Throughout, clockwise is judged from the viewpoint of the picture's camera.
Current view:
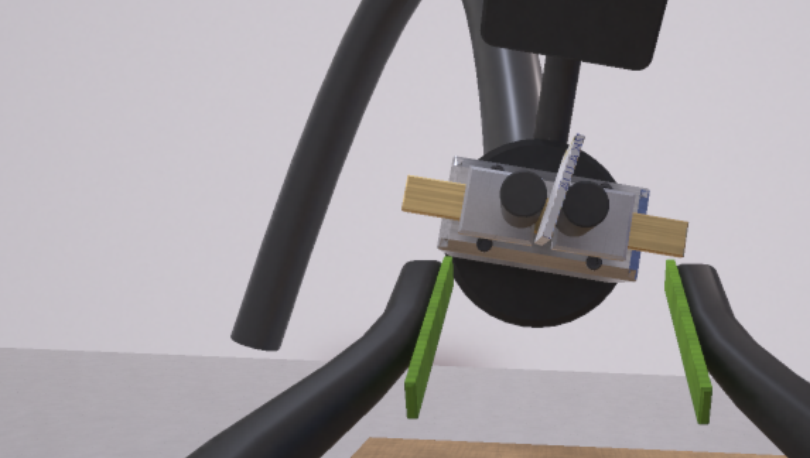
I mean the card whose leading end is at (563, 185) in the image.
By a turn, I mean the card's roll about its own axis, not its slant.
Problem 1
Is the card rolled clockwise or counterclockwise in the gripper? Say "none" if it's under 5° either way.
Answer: clockwise

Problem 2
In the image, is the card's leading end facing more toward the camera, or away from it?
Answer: toward

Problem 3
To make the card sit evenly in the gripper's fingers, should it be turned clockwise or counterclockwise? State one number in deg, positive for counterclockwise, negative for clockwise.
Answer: +9
